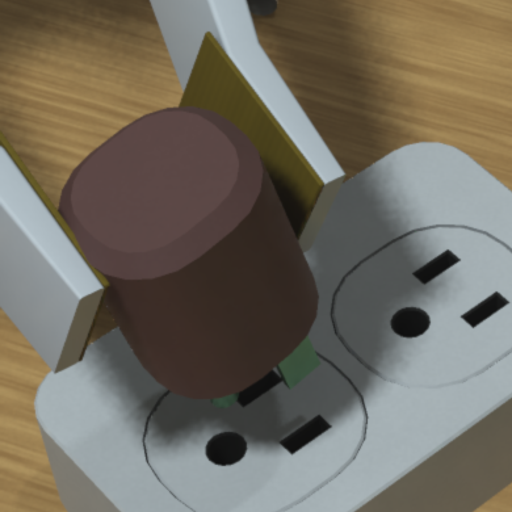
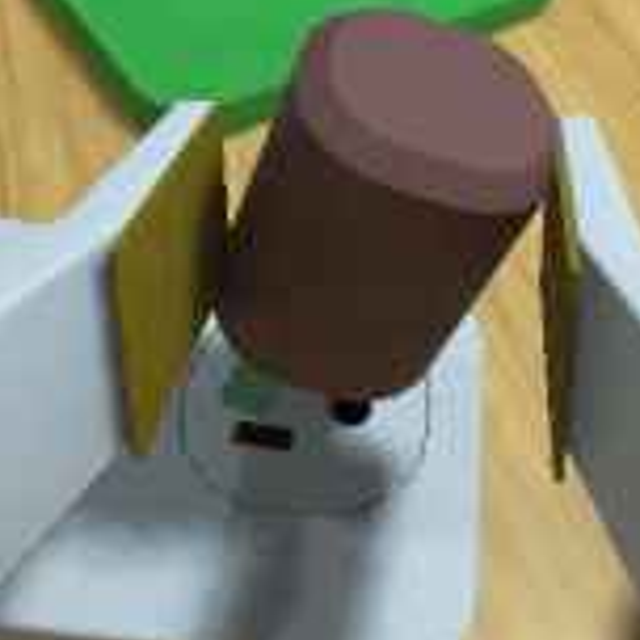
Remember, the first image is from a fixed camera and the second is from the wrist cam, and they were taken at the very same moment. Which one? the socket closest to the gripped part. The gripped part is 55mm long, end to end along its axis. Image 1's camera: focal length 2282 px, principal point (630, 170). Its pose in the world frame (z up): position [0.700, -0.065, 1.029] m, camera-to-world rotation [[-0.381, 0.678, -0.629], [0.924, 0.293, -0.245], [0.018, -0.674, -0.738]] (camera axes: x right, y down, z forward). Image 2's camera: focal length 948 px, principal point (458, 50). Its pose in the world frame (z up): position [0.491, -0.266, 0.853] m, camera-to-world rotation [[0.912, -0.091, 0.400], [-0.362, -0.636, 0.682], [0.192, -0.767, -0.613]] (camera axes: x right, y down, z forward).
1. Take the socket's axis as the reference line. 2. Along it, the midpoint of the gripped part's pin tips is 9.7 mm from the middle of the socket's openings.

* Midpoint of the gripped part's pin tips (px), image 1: (253, 372)
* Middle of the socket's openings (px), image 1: (255, 428)
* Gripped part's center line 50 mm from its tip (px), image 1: (164, 198)
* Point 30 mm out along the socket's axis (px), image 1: (235, 310)
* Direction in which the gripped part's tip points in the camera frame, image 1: [0.12, 0.56, 0.82]
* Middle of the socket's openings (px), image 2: (309, 398)
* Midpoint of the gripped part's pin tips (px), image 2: (291, 373)
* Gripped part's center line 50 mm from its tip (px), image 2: (426, 116)
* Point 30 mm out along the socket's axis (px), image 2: (332, 265)
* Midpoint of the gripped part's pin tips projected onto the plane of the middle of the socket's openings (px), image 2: (285, 413)
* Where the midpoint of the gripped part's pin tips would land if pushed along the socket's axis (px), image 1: (260, 408)
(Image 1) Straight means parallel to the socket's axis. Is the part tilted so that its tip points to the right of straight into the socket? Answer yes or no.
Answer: yes
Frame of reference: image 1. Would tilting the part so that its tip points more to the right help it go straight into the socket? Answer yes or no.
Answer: no
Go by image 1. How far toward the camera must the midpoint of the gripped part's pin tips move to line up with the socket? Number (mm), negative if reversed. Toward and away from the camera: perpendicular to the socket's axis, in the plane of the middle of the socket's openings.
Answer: +4
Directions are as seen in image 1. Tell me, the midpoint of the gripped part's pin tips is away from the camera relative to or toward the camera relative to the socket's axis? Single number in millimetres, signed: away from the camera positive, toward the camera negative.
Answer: +4
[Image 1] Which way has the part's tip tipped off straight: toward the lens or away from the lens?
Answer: Away from the lens, by 6°.
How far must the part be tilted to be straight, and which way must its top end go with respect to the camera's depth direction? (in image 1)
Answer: 6 degrees, top end away from the camera
